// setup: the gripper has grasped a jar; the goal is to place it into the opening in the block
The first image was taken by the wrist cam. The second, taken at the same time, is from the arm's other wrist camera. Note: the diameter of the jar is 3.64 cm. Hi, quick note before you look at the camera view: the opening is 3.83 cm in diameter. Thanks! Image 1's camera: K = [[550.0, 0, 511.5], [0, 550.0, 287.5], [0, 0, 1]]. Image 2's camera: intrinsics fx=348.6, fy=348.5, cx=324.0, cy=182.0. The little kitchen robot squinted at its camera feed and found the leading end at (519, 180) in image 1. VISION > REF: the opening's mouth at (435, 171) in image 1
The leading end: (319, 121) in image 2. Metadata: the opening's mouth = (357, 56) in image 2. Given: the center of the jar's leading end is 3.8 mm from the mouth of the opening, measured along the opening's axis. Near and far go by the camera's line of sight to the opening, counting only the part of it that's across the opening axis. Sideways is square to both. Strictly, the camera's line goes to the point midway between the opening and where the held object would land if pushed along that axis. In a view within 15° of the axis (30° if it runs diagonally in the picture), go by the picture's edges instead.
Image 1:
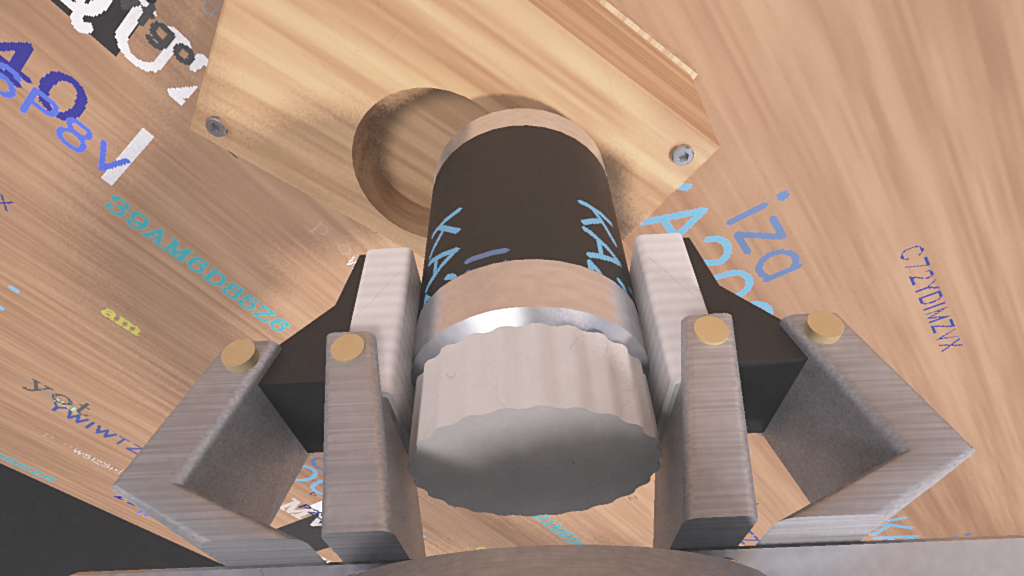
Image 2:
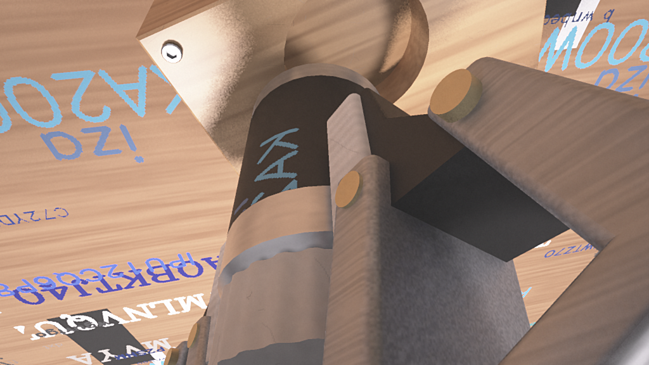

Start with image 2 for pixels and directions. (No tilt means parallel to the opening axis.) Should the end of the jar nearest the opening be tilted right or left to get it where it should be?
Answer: left

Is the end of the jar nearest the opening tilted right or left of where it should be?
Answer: right

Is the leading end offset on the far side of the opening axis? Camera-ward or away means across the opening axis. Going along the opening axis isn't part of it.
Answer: yes

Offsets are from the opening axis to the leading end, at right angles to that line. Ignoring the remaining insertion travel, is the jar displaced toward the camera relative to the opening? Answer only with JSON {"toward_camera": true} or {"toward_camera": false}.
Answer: {"toward_camera": false}
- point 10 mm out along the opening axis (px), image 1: (426, 194)
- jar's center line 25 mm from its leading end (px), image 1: (523, 261)
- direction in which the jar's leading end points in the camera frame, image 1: [-0.02, -0.74, 0.67]
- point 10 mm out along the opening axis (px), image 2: (368, 74)
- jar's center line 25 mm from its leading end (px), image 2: (321, 185)
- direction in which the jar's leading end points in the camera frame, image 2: [-0.03, -0.71, 0.71]
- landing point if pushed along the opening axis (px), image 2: (316, 114)
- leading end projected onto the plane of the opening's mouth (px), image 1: (521, 171)

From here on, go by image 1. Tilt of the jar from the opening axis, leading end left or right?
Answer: left

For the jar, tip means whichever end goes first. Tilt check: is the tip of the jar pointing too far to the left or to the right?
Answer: left

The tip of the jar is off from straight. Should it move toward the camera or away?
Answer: away

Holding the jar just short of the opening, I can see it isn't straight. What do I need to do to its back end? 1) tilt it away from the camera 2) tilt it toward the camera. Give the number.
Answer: 2
